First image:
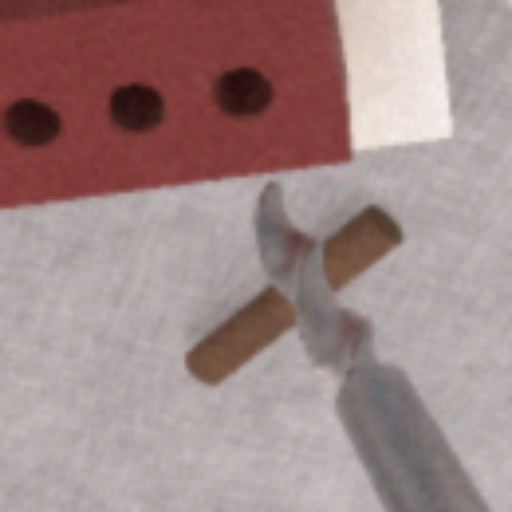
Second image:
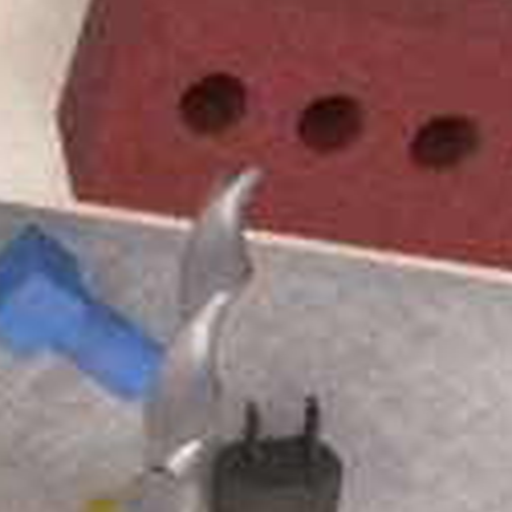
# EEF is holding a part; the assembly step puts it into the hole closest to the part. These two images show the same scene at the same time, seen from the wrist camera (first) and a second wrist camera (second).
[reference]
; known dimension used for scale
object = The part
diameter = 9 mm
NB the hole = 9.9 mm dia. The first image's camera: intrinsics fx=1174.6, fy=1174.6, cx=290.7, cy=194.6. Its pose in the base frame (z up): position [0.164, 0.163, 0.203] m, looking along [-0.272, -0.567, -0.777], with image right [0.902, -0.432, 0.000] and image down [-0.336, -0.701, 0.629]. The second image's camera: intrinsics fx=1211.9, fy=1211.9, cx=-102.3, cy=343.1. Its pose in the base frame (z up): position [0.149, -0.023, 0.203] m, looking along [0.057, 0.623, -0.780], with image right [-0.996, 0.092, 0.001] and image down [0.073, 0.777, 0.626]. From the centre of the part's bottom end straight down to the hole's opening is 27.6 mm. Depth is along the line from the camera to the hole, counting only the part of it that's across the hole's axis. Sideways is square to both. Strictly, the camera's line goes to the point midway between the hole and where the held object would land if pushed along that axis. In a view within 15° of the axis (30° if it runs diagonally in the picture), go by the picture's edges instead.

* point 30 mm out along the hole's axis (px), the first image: (237, 208)
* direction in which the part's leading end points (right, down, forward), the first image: [-0.24, -0.39, 0.89]
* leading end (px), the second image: (233, 183)
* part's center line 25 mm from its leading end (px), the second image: (204, 316)

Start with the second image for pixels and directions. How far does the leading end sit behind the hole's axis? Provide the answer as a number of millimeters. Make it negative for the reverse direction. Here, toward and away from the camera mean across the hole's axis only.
-5
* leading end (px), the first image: (267, 207)
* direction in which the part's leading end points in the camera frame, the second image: [0.31, -0.71, 0.64]

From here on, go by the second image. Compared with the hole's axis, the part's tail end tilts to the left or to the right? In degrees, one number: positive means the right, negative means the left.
-20

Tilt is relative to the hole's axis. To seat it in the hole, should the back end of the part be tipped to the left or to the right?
right
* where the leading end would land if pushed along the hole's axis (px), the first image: (270, 103)
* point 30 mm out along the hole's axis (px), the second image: (261, 214)
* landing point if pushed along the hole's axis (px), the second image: (193, 86)
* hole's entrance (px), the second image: (214, 105)
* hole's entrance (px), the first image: (243, 94)

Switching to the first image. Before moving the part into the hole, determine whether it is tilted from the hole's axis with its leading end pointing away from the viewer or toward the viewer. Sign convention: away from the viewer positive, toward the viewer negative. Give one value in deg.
16

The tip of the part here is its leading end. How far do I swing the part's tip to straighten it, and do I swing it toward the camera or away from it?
16°, toward the camera
